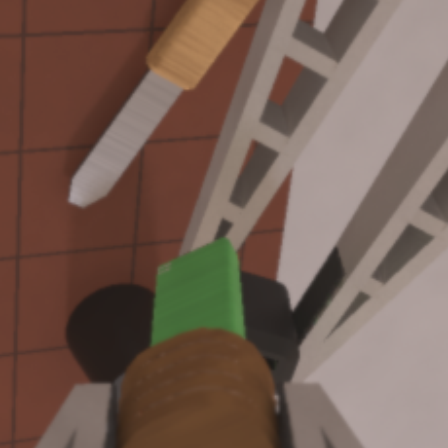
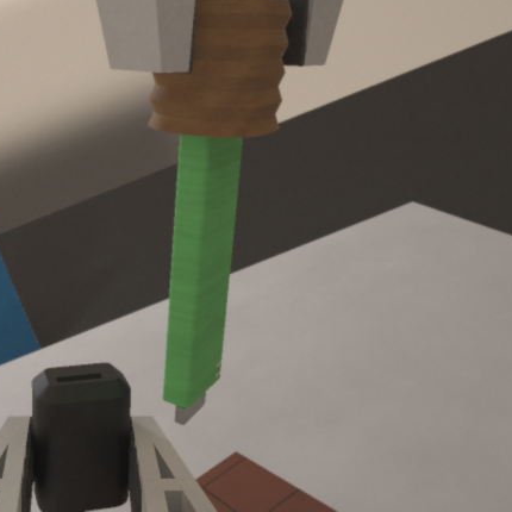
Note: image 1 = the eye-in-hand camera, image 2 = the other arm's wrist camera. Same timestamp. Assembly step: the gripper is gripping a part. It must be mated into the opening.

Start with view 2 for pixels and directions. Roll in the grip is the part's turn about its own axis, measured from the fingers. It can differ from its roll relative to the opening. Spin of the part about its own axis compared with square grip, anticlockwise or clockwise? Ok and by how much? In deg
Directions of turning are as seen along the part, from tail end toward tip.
anticlockwise, 25°
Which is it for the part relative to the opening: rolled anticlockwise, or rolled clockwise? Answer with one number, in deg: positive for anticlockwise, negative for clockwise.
44
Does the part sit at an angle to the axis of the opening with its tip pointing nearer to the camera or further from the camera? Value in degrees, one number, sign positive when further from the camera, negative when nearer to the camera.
1
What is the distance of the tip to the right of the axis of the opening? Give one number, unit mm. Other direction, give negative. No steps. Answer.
20.2
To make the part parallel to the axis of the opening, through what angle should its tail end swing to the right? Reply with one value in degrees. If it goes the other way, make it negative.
-1
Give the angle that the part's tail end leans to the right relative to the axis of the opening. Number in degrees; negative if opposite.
1
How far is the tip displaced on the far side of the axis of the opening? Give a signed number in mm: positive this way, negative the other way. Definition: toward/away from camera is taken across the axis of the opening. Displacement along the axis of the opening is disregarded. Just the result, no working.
-11.4
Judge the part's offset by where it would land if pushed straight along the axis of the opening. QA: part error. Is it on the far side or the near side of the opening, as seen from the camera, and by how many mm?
Near side, 11.4 mm
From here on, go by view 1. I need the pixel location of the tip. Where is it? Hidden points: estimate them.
(197, 252)
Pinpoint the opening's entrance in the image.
(253, 359)
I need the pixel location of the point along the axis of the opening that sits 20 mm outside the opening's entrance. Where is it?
(259, 419)
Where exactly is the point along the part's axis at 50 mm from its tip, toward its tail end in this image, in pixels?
(197, 395)
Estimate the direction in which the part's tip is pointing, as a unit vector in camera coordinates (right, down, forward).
[0.01, -0.24, 0.97]
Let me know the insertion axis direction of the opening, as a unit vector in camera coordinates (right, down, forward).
[0.01, -0.27, 0.96]
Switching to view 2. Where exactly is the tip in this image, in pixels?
(190, 413)
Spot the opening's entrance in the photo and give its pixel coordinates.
(79, 377)
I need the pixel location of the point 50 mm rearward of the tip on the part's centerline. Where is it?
(213, 124)
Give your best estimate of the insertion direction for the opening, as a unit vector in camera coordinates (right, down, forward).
[0.00, 0.96, 0.29]
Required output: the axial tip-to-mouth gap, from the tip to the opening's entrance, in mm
0.2 mm
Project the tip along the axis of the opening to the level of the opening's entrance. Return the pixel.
(190, 414)
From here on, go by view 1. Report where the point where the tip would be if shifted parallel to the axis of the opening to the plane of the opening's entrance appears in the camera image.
(197, 252)
